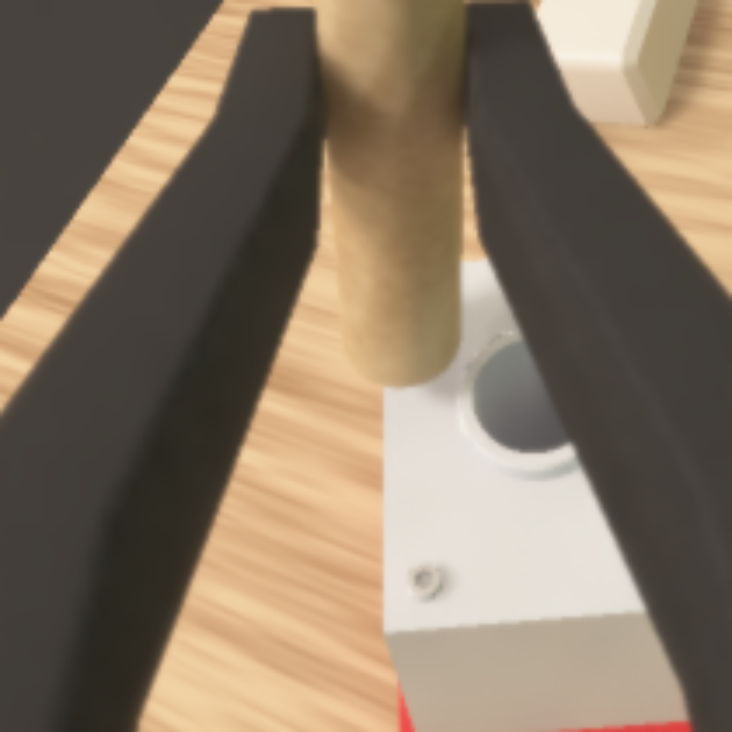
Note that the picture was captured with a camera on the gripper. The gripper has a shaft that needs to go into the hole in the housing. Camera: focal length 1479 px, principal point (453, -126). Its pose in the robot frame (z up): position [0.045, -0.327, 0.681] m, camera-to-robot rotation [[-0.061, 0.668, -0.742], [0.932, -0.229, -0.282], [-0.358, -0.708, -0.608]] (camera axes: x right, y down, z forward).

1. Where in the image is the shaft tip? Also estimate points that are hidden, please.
(401, 333)
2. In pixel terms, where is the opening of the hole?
(534, 394)
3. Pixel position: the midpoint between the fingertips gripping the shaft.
(393, 67)
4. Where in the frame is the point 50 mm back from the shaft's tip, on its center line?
(393, 86)
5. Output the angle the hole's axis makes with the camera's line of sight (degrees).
30.6 degrees
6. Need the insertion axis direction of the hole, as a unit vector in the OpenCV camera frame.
[0.11, 0.76, 0.64]
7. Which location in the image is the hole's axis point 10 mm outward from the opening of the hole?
(528, 354)
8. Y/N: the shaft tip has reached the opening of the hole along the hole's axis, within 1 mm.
no
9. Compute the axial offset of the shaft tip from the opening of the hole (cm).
0.73 cm
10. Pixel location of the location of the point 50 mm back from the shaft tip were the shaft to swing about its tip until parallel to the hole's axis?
(345, 94)
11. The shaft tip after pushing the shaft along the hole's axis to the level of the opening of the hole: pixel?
(408, 362)
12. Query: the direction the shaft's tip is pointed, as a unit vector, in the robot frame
[0.05, -0.36, -0.93]
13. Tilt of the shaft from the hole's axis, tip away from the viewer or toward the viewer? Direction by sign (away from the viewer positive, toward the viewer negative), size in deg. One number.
+0.1
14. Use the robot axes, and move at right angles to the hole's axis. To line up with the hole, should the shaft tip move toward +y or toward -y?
+y
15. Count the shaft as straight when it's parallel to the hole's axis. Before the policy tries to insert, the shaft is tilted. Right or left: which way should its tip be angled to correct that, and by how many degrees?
Right, 6.6 degrees
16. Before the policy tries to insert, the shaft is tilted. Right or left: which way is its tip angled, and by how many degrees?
Left, 6.6 degrees
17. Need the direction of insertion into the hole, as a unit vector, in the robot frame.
[0.03, -0.25, -0.97]
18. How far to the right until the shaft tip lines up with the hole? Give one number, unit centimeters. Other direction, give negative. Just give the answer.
+1.65
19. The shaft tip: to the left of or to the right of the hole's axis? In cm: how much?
left, 1.65 cm
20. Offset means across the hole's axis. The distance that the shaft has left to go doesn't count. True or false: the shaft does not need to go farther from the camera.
True
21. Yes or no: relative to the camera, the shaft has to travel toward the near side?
Yes
